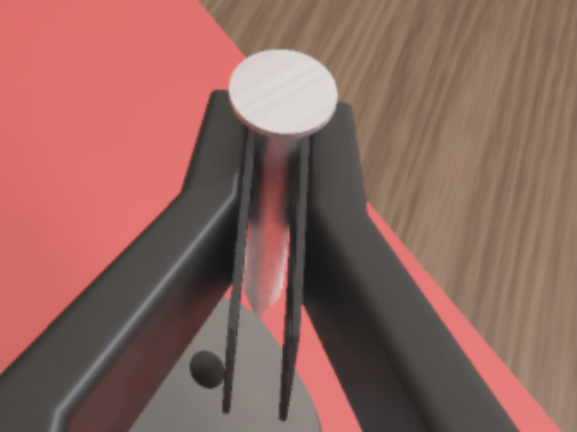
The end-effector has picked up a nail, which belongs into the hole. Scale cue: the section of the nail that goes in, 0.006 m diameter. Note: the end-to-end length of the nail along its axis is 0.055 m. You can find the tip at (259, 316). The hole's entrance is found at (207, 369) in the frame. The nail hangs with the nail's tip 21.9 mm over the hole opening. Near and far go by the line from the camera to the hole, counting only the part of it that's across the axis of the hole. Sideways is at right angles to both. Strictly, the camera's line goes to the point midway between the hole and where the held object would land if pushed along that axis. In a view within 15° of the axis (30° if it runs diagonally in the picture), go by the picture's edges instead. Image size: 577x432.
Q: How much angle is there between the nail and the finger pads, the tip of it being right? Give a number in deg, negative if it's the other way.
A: 0
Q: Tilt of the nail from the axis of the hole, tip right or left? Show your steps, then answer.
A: Tip at (259, 316)
50 mm back along its center line: (280, 114)
If it were straight, that would be at (412, 132)
The difference has a component of 110.9 px left
At about 8.15 px/mm, that's 110.9 / 8.15 = 13.6 mm
Its top leans asin(13.6 / 50) = 16° that way, so its tip points right
Answer: Right
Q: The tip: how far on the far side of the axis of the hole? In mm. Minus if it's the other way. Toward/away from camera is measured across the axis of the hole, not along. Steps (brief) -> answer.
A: Tip at (259, 316), hole at (207, 369)
Gap along the axis ≈ 21.9 mm
Pushed straight in, it lands at (208, 377)
Its miss has a component of 4.2 px closer to the camera
Scale that way ≈ 5.21 px/mm
Offset = 4.2 / 5.21 = 0.8 mm
Answer: -0.8
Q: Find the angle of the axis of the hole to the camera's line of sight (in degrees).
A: 32
